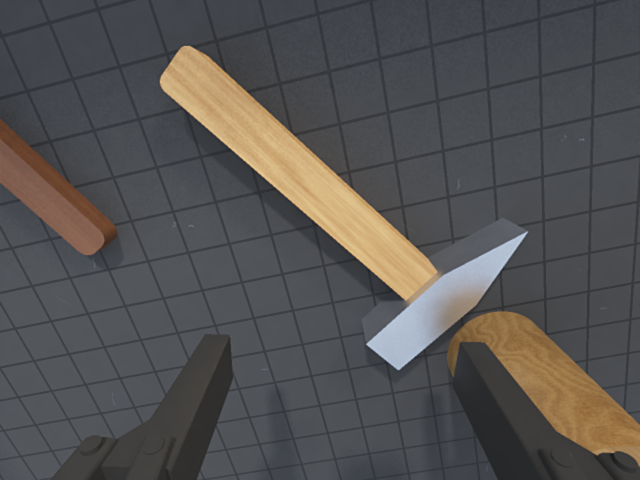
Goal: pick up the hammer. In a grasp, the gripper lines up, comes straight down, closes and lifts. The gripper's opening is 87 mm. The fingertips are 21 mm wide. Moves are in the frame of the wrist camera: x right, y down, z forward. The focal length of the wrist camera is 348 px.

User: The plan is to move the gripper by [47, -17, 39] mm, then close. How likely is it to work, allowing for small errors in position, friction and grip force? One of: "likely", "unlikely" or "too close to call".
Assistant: too close to call

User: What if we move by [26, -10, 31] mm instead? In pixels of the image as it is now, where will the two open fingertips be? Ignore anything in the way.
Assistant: [301, 314] and [483, 319]

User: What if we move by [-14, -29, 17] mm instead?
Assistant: [209, 277] and [408, 283]

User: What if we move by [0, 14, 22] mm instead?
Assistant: [243, 372] and [436, 377]

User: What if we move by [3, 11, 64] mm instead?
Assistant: [266, 339] and [418, 344]
